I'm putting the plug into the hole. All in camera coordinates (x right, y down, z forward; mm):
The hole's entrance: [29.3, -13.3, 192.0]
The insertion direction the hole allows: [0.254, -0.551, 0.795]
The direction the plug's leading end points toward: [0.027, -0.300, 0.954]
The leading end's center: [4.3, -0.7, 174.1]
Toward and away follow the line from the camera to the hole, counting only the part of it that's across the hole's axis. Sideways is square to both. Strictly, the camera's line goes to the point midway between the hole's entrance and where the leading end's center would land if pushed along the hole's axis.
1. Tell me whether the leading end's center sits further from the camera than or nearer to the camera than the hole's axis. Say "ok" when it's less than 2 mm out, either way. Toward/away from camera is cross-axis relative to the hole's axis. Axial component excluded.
further
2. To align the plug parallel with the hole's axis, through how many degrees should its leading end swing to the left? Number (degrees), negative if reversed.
-8.3
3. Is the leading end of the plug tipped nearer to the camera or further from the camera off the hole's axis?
further
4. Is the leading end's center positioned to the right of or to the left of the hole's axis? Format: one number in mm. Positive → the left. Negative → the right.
18.2
